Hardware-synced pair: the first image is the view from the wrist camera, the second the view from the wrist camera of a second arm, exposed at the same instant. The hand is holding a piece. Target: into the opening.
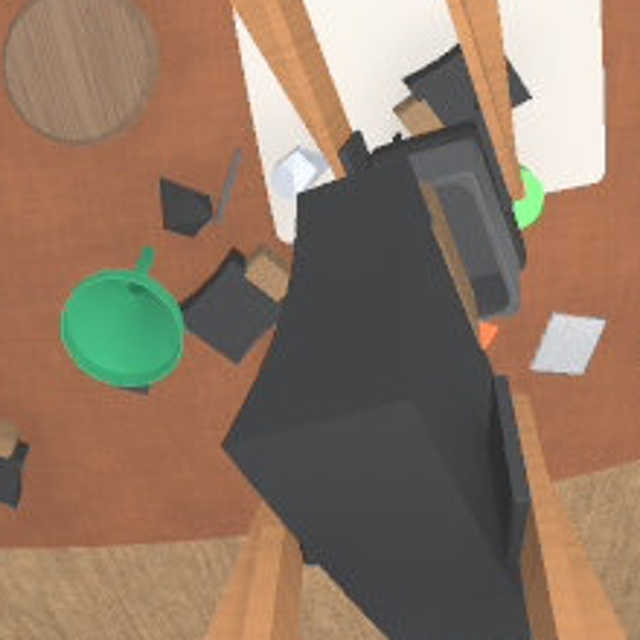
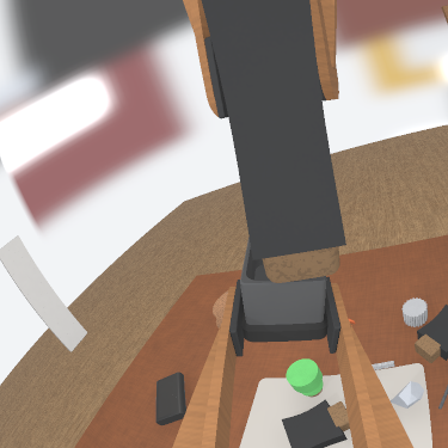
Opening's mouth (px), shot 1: (441, 260)
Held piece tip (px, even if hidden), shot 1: (406, 255)
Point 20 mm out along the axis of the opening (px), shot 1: (431, 322)
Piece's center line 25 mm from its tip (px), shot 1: (406, 331)
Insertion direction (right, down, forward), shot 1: [0.08, -0.50, 0.86]
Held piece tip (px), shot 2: (300, 251)
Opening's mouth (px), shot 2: (282, 251)
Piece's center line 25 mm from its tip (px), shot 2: (287, 174)
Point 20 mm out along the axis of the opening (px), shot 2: (280, 193)
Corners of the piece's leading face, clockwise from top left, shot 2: (271, 235), (324, 227), (340, 273), (269, 284)
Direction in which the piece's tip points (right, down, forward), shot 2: [0.16, 0.90, 0.41]
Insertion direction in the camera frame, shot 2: [0.01, 0.91, 0.41]
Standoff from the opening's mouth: 2.0 mm
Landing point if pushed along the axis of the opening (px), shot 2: (300, 257)
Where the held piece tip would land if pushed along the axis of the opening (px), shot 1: (407, 250)
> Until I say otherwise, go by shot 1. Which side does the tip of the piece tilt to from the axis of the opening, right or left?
Left
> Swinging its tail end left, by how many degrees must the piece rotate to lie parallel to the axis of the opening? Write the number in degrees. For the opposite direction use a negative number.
7
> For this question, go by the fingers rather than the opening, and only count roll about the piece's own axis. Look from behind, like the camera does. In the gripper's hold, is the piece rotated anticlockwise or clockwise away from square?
It's rotated anticlockwise by 20 degrees.
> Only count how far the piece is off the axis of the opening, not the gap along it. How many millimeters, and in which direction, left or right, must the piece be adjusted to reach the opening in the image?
7.0 mm, right
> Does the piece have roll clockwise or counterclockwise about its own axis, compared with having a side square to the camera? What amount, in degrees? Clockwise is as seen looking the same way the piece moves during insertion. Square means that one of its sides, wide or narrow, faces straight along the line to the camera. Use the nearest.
20° counterclockwise
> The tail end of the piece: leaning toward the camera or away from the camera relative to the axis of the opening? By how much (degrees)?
4° toward
